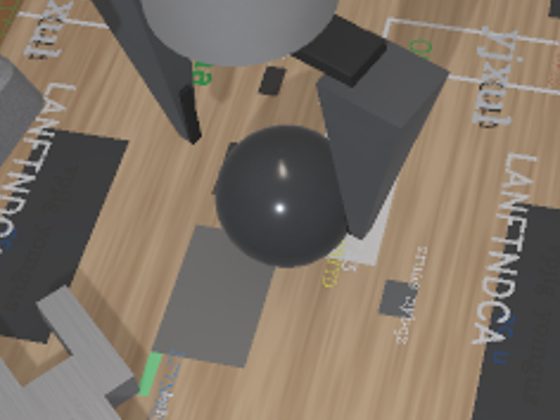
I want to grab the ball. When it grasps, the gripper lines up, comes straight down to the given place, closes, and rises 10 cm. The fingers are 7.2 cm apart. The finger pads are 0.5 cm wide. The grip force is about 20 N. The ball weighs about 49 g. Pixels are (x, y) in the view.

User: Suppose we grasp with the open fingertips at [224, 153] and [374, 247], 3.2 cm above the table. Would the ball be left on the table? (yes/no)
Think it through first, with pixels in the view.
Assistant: Way in: clear.
The fingers overlap it by 2.2 cm from their tips.
Width at the pads: 5.2 cm
Once gripped, the pads press on it about 10° from head-on.
Weight: about 49 g
Center of mass: [286, 196], 0.2 cm horizontally from the middle of where it's gripped
The pads can hold that.
Answer: no
